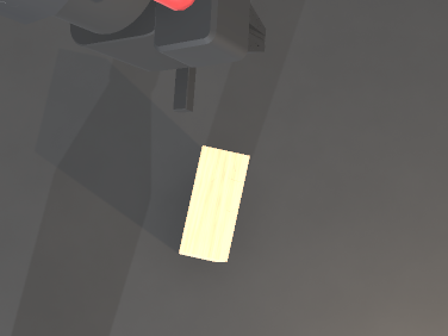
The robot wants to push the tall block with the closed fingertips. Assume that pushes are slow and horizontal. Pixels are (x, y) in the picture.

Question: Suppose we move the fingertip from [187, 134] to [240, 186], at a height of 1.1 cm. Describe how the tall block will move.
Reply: It slides, and turns clockwise by about 25° (seen from above).
